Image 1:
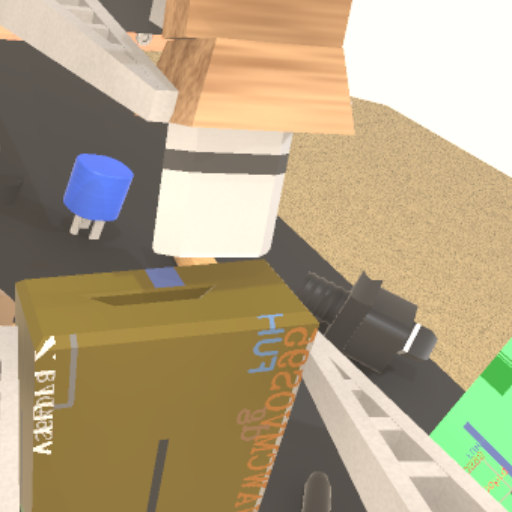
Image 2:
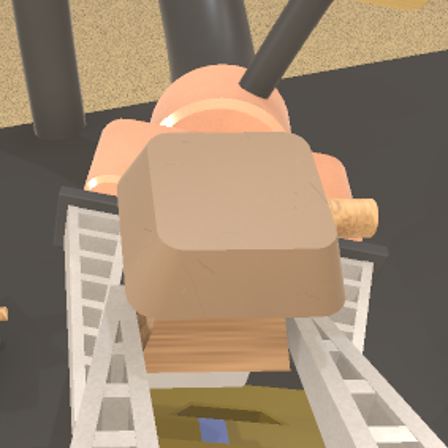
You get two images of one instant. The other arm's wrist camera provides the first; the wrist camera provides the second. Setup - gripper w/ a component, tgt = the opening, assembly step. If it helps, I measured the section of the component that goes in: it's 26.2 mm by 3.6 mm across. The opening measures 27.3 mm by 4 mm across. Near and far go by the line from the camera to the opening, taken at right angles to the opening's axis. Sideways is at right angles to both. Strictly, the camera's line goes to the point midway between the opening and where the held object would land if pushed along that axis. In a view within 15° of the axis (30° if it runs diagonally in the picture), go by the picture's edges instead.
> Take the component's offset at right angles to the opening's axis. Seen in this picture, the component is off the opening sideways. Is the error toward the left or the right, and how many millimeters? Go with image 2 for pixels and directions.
Toward the left, 11 mm

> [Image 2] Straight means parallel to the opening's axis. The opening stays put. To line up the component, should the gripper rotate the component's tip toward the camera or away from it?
Rotate the tip 16° toward the camera.

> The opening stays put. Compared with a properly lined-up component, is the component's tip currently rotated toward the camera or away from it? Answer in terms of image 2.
The tip is rotated 16° away from the camera.

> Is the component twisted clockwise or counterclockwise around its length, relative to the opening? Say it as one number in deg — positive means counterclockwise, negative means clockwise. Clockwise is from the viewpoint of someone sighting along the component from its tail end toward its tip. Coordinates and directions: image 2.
3

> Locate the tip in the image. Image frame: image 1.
(216, 255)

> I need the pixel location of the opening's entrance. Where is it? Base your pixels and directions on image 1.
(153, 295)

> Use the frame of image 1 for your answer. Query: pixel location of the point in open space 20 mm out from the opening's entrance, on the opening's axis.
(166, 206)

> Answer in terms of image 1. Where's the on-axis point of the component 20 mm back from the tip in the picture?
(233, 152)

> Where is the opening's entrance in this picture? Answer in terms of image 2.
(227, 412)

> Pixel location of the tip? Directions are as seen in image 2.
(187, 381)

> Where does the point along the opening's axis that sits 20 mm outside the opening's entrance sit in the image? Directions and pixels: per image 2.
(249, 351)

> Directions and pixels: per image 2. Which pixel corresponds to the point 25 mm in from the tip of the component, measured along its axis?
(203, 319)

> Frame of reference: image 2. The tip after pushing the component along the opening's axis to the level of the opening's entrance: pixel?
(180, 407)

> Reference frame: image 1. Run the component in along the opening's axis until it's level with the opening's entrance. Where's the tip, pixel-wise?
(208, 291)
